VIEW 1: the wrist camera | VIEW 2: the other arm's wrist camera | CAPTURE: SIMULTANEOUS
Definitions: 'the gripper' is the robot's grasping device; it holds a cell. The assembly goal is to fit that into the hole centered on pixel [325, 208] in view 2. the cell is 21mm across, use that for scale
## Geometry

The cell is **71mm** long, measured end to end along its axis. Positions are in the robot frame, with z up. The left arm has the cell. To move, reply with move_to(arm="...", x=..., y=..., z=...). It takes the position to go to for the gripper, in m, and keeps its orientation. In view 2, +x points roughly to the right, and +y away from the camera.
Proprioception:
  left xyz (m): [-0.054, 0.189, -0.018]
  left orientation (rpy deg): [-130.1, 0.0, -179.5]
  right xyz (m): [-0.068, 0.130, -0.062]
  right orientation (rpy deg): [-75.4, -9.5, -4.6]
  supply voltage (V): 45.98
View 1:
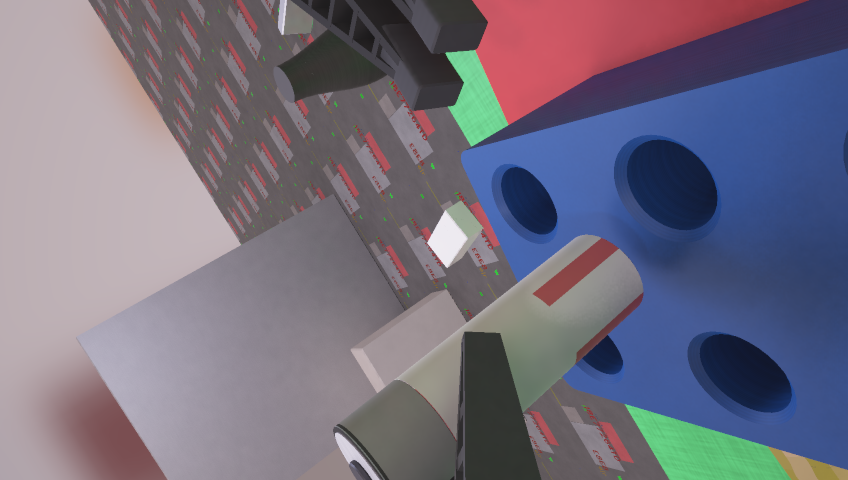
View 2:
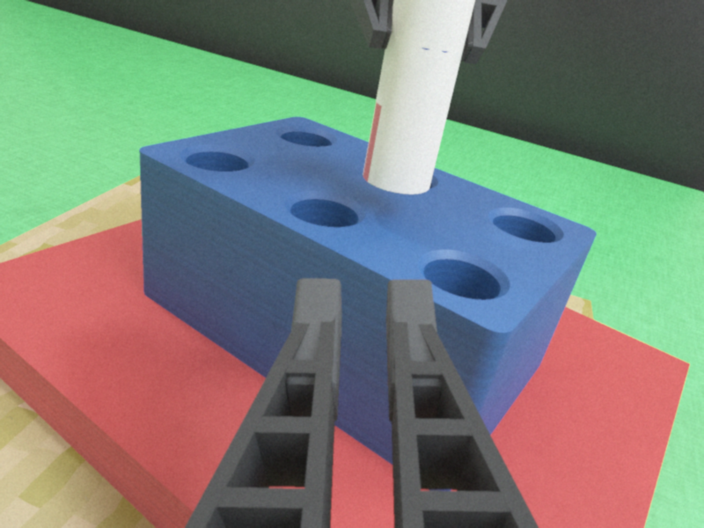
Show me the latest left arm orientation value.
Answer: [-130.1, 0.0, -179.5]
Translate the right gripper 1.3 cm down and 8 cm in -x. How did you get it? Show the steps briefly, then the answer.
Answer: Now at [-0.068, 0.130, -0.062]
Move by [-0.080, 0.000, -0.013]
x: -0.068 - 0.080 = -0.148
y: 0.130 + 0.000 = 0.130
z: -0.062 - 0.013 = -0.075
So: move_to(arm="right", x=-0.148, y=0.130, z=-0.075)
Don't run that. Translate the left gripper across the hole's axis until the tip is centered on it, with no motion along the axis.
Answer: move_to(arm="left", x=-0.075, y=0.187, z=-0.018)
